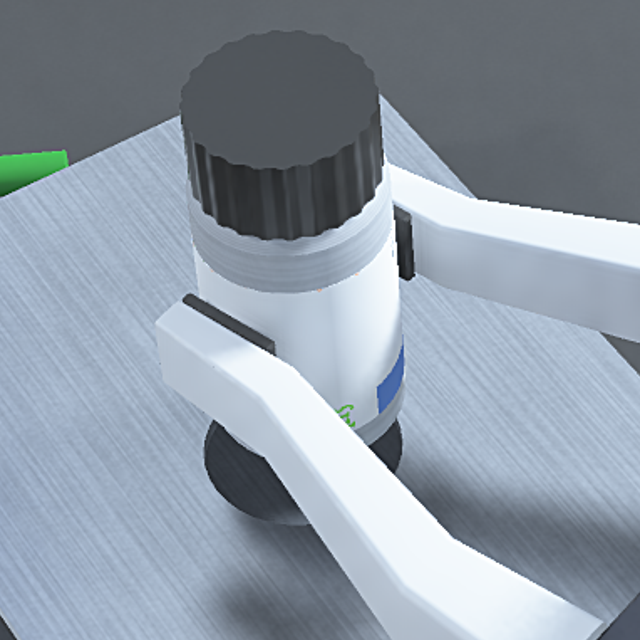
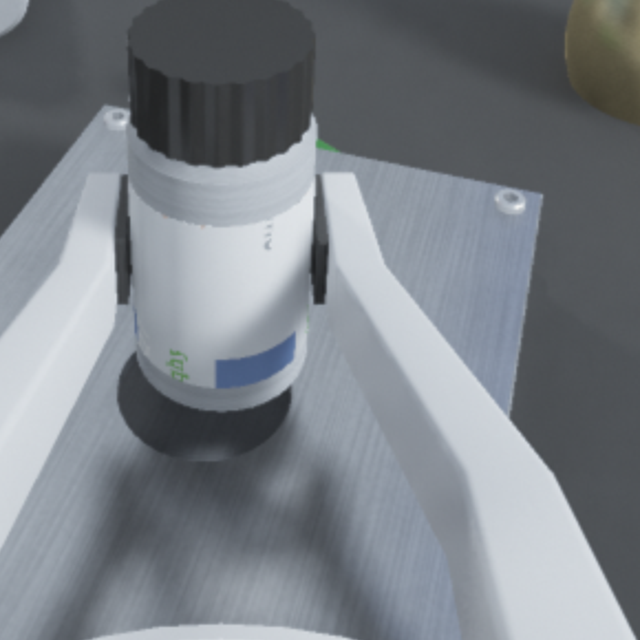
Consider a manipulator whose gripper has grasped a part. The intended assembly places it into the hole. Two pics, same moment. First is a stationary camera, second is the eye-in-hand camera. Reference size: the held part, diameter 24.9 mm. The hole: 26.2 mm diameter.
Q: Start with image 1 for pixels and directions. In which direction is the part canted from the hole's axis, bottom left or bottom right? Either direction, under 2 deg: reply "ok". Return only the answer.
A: ok
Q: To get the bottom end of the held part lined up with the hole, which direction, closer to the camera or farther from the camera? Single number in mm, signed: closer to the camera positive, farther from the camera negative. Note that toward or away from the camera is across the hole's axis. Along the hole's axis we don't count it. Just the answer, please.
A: 1.9
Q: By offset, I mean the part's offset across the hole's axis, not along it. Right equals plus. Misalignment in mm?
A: 1.7 mm
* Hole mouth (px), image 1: (303, 446)
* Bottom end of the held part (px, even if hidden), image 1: (310, 399)
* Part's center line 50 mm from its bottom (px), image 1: (281, 124)
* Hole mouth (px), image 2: (204, 387)
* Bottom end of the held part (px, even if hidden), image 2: (221, 352)
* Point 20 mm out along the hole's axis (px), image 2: (203, 285)
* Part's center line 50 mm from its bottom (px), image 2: (221, 62)
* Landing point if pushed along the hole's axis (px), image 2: (221, 387)
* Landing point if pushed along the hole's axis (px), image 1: (314, 434)
